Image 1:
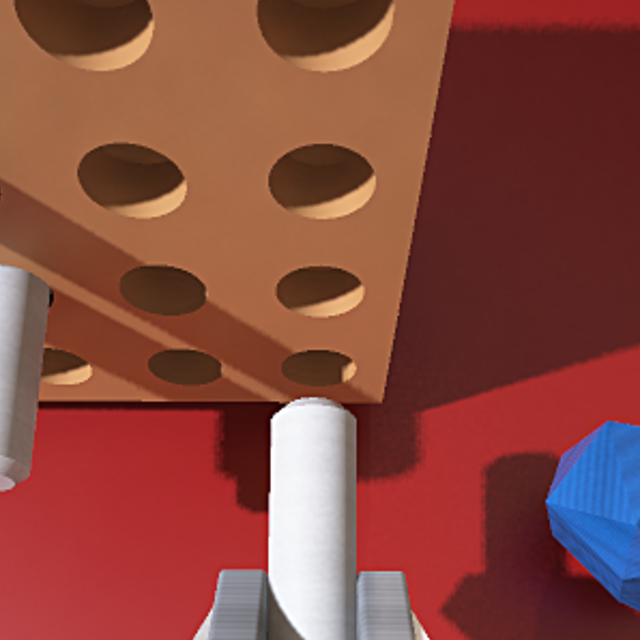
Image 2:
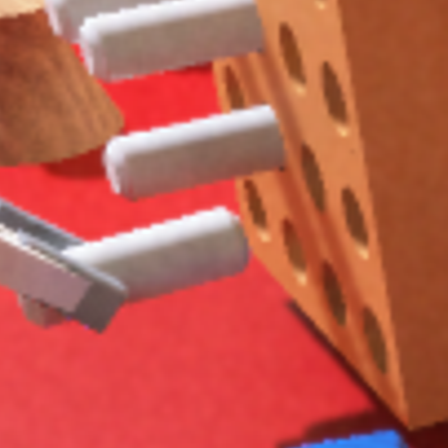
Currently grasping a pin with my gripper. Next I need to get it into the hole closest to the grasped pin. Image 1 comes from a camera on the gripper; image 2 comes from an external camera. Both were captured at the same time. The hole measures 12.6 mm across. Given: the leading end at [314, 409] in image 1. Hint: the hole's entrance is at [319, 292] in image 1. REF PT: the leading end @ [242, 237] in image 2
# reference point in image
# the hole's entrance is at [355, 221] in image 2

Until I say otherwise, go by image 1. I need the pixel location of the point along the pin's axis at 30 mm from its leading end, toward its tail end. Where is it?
[311, 632]
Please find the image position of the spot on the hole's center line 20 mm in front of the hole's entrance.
[318, 421]
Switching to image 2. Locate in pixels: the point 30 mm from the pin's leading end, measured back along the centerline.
[63, 287]
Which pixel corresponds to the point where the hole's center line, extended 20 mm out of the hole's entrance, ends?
[239, 249]
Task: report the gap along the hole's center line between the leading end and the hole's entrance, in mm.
19.0 mm
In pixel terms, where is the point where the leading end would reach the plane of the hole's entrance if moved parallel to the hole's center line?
[352, 212]
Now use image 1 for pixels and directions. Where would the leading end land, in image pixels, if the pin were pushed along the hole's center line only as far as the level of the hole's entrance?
[315, 286]
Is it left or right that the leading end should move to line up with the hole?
right
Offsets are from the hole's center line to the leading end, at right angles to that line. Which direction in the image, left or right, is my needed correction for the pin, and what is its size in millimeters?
Right, 0.6 mm
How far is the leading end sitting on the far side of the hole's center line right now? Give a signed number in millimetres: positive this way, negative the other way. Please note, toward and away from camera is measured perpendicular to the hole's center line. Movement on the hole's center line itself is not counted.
-1.6
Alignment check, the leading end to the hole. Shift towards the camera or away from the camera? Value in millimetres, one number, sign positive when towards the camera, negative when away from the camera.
-1.6
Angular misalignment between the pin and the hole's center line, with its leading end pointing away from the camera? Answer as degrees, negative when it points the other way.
-3
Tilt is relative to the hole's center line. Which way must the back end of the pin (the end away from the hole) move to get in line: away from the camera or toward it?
Toward it
